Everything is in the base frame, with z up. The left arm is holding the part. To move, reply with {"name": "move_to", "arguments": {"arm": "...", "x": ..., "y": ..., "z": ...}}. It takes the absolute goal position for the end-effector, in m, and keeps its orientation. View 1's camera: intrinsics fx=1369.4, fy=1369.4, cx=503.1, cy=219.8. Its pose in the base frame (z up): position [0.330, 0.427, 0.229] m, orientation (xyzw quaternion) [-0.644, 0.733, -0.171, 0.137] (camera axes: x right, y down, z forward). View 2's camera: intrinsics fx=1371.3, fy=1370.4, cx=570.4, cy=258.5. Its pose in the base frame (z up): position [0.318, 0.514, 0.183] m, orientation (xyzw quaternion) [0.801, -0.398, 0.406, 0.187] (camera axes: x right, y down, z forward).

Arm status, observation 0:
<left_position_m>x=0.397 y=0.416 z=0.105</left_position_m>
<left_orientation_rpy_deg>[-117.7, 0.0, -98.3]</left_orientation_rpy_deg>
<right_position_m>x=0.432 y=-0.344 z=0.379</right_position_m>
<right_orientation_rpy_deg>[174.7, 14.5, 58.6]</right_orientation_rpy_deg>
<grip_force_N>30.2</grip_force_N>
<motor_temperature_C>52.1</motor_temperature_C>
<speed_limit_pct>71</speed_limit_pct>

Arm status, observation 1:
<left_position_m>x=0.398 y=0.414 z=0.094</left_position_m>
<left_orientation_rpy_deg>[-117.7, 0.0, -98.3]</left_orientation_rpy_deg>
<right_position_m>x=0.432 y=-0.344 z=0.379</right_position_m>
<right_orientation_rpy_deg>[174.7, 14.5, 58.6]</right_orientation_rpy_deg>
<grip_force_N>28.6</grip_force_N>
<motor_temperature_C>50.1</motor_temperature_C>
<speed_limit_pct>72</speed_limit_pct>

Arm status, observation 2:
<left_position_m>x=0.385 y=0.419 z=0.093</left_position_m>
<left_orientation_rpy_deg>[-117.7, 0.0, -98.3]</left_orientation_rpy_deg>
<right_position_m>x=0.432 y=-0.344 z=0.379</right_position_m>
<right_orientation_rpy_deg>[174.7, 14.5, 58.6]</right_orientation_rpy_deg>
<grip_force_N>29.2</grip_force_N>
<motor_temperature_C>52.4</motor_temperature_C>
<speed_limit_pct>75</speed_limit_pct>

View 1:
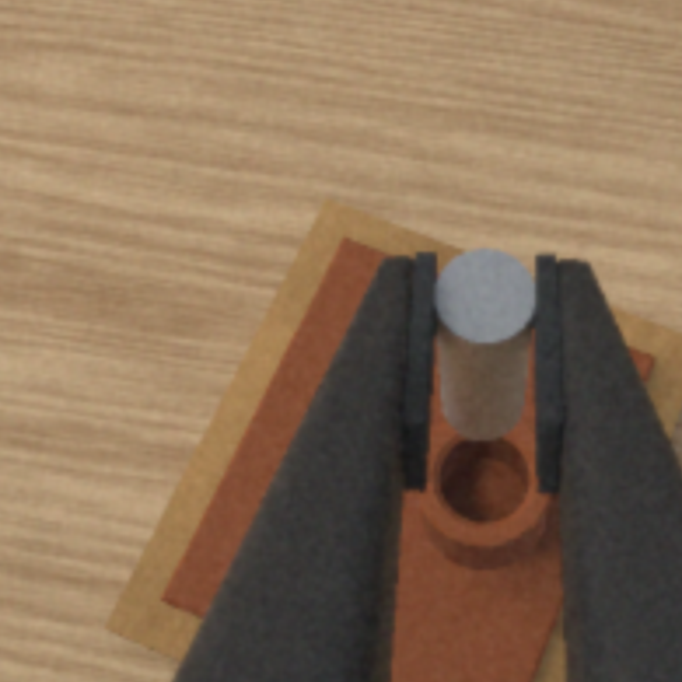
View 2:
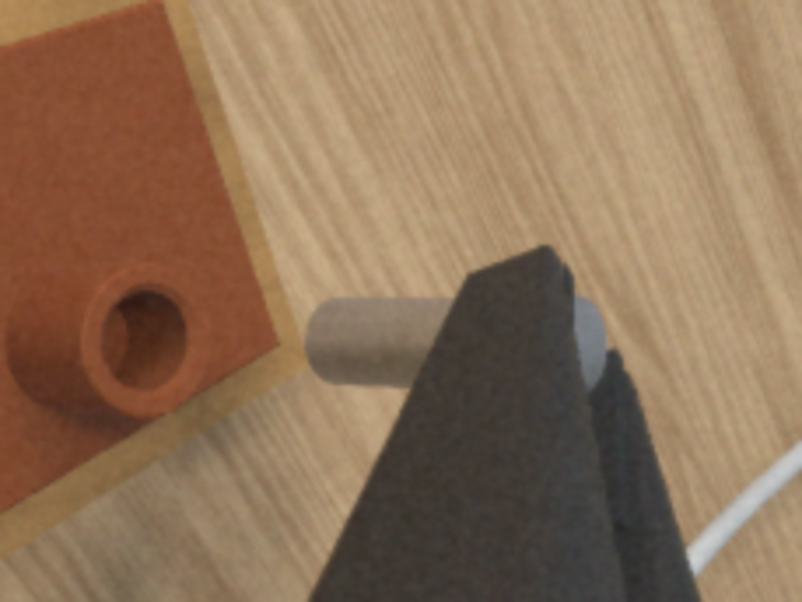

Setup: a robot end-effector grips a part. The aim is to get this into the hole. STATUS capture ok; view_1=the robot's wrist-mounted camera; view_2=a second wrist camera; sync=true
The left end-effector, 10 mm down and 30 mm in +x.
{"name": "move_to", "arguments": {"arm": "left", "x": 0.415, "y": 0.419, "z": 0.083}}

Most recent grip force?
29.2 N
